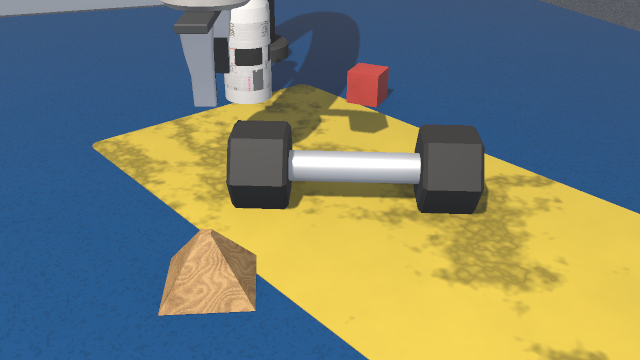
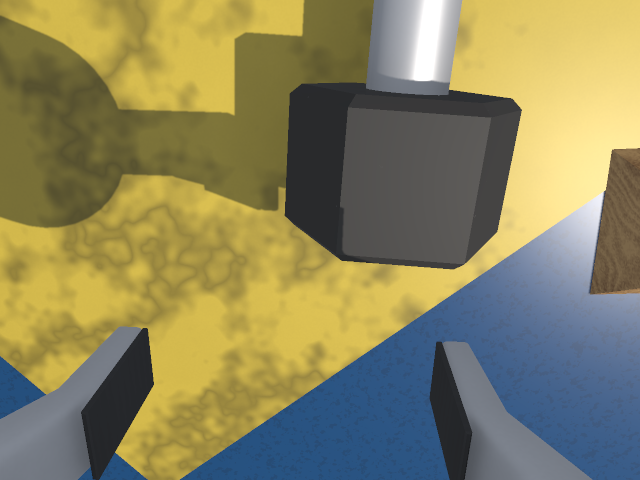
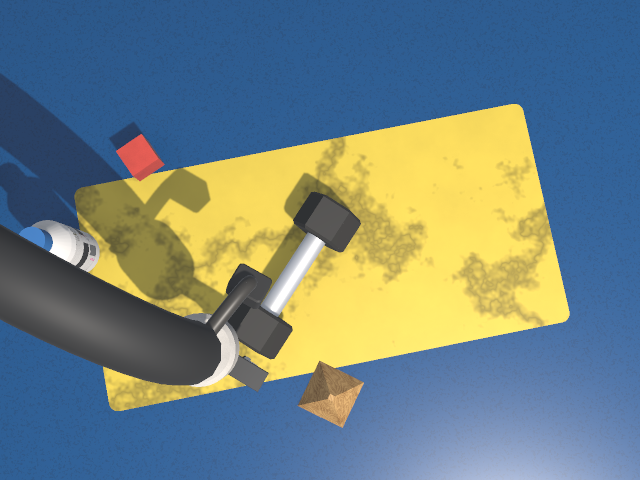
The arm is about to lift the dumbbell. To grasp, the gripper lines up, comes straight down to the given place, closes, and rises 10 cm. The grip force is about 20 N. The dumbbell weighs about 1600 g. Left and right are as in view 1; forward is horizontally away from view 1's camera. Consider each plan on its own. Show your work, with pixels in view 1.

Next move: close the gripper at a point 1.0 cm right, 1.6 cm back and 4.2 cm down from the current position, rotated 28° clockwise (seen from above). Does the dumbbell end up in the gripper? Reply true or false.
Open fingertips: (201, 161) and (250, 129)
Their height above the table: 4.1 cm
Way in: clear.
The fingers overlap it by 1.9 cm from their tips.
They meet a corner or a slope.
That's too steep for friction to hold.
Answer: false

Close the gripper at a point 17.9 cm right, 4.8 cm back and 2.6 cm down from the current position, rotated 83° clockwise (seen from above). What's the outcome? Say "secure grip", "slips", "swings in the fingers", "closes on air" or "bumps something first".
Open fingertips: (406, 146) and (495, 143)
Their height above the table: 5.7 cm
Way in: clear.
The fingers overlap it by 0.2 cm from their tips.
They meet a corner or a slope.
That's too steep for friction to hold.
Answer: slips
